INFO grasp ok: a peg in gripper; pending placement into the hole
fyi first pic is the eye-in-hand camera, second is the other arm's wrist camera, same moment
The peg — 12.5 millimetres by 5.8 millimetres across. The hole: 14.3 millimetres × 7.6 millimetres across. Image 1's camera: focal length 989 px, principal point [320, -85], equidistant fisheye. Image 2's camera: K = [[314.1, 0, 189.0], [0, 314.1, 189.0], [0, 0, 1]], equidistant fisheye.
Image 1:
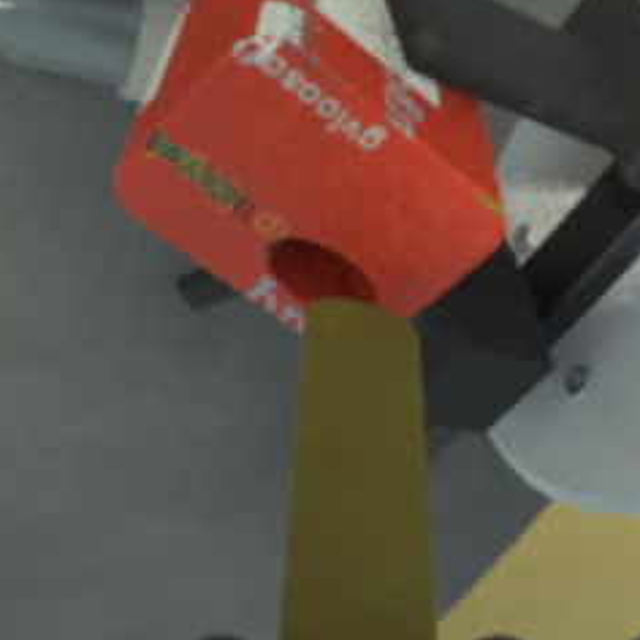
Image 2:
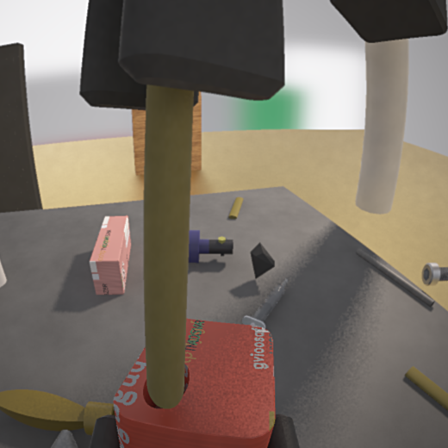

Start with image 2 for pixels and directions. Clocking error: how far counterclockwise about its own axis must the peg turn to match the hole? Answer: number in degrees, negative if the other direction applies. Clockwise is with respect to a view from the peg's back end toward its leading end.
-18
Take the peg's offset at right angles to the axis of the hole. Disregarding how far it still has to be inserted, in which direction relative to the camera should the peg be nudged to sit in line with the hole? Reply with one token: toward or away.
away
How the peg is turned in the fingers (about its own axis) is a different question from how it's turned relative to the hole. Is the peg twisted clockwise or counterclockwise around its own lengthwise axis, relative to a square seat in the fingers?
Clockwise
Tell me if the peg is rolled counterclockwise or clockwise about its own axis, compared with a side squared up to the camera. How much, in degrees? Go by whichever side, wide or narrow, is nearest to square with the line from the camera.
Counterclockwise, 3°
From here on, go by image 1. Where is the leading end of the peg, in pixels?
[362, 324]
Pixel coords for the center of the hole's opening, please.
[322, 279]
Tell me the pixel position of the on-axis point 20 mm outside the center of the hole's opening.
[314, 419]
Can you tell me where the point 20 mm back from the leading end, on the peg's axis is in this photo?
[361, 474]
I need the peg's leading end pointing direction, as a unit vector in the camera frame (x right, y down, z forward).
[0.04, -0.32, 0.95]
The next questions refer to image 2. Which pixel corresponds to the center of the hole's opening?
[167, 382]
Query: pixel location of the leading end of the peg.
[165, 381]
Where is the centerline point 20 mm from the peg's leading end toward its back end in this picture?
[165, 267]
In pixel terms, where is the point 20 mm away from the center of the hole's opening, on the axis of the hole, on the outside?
[167, 283]
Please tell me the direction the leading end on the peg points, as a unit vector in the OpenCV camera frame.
[-0.03, 0.99, 0.12]
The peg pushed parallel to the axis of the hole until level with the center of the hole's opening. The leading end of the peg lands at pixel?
[165, 400]
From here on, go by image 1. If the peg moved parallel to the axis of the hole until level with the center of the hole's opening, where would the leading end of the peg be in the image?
[362, 297]
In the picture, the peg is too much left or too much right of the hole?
Too much right
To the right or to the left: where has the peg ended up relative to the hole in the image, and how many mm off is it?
To the right, 4.2 mm
